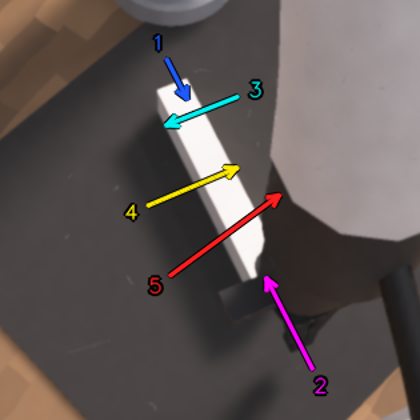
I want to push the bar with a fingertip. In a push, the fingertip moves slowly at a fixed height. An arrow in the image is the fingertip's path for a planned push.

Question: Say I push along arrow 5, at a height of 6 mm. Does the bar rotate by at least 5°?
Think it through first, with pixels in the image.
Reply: The push goes from (170, 275) to (279, 195).
In the image, it goes mostly right.
The center of mass is at (220, 190). Projected to the push's height, it's at (219, 195).
The push's line passes below the center of mass.
Pushing right, below the center of mass, turns it counterclockwise.
Answer: Yes.
